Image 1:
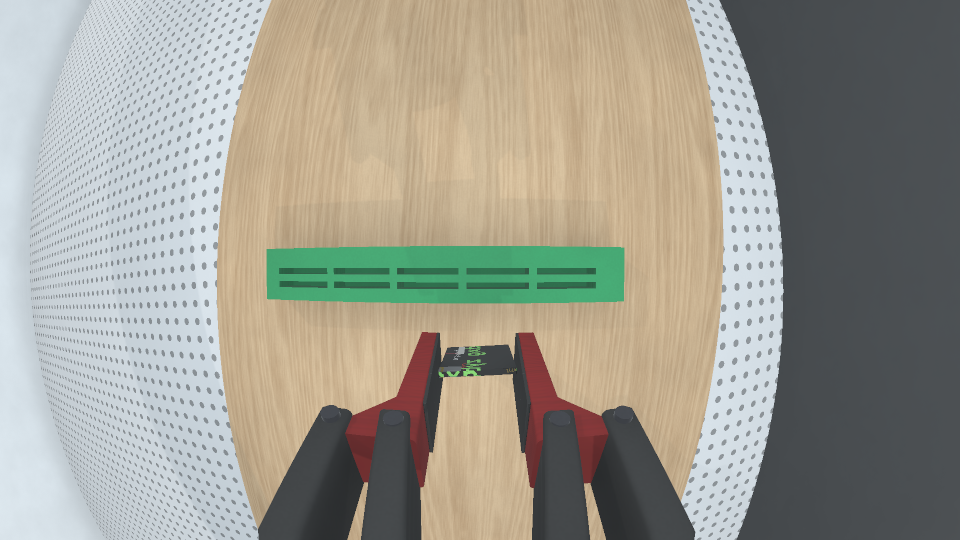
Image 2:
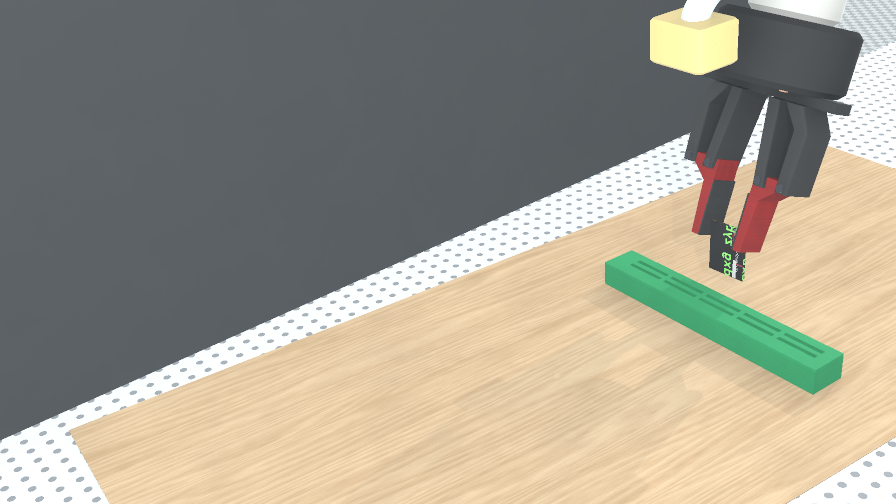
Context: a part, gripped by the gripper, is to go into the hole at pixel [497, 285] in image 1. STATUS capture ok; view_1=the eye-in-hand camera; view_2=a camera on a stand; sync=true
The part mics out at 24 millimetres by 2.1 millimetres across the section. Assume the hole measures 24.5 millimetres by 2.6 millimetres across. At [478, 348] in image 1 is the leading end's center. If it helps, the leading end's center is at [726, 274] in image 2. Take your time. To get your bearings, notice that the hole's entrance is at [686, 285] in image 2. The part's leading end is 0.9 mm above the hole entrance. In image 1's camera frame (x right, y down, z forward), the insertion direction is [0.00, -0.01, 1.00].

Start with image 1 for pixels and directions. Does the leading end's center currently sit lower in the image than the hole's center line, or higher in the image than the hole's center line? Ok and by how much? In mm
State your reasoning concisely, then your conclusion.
Leading end at [478, 348], hole at [497, 285]
Gap along the axis ≈ 0.9 mm
Pushed straight in, it lands at [478, 348]
Its miss has a component of 62.4 px down in the image
Scale that way ≈ 2.52 px/mm
Offset = 62.4 / 2.52 = 24.8 mm
Answer: lower, 24.8 mm
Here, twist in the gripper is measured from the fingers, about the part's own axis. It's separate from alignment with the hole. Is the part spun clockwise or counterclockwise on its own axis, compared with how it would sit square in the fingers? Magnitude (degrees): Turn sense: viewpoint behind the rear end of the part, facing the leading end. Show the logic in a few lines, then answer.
Across its leading end, its midline runs from [447, 349] to [508, 346]
Square in the fingers, that would run from [447, 348] to [508, 348]
So it's rolled about 3° counterclockwise
Answer: counterclockwise, 3°
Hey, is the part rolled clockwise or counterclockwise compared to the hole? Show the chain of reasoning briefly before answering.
Across its leading end, its midline runs from [447, 349] to [508, 346]
Matched to the hole, that would run from [447, 348] to [508, 348]
So it's rolled about 3° counterclockwise
Answer: counterclockwise
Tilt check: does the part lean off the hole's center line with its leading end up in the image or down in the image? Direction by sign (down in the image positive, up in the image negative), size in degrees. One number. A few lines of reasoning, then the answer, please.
Leading end at [478, 348]
30 mm back along its center line: [477, 371]
If it were straight, that would be at [477, 371]
The difference has a component of 0.0 px down in the image
At about 3.04 px/mm, that's 0.0 / 3.04 = 0.0 mm
Its rear end leans asin(0.0 / 30) = 0° that way
Answer: 0
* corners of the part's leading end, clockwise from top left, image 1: [447, 347], [508, 344], [508, 349], [447, 352]
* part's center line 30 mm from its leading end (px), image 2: [728, 228]
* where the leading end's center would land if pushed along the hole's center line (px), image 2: [726, 275]
